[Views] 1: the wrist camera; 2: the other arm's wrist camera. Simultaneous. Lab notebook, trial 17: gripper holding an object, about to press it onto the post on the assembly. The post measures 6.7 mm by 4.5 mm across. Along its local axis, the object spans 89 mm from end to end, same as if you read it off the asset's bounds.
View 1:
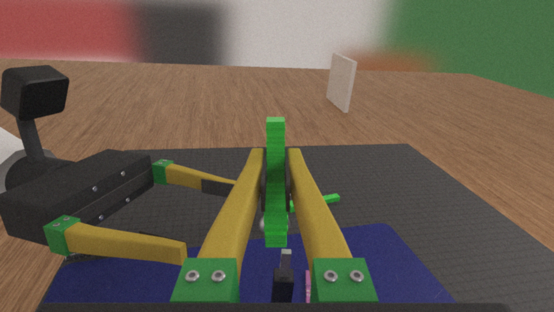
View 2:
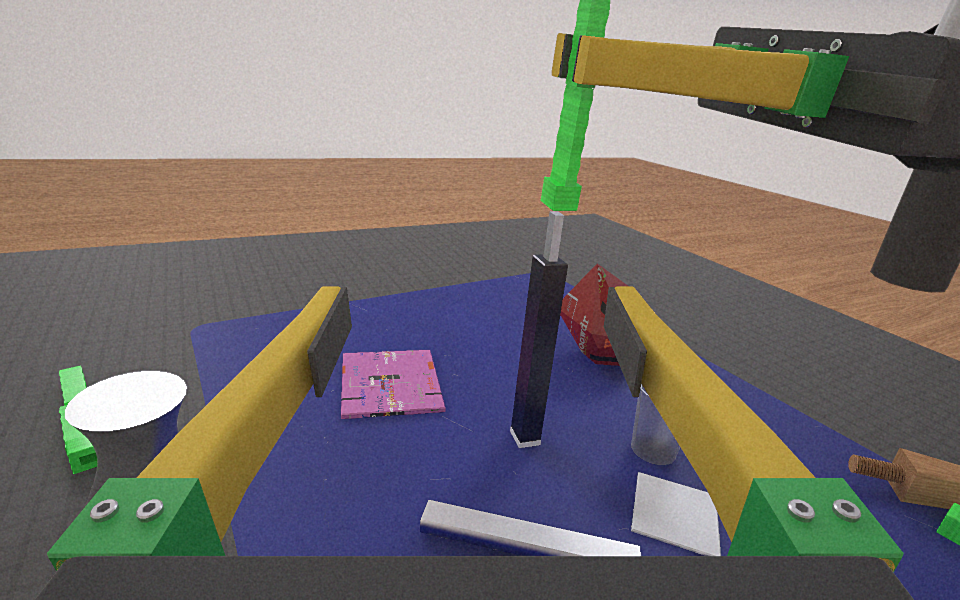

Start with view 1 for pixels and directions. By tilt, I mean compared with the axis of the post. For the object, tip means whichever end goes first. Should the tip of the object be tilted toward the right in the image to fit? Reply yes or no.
no

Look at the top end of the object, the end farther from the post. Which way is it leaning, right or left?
Left

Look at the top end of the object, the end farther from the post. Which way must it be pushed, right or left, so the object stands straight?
Right

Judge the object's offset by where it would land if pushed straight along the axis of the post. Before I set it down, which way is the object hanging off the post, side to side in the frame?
Left

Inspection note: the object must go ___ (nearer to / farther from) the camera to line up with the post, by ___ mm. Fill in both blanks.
Nearer to, 2.9 mm

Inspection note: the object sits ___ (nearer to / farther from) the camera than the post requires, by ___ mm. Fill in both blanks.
Farther from, 2.9 mm
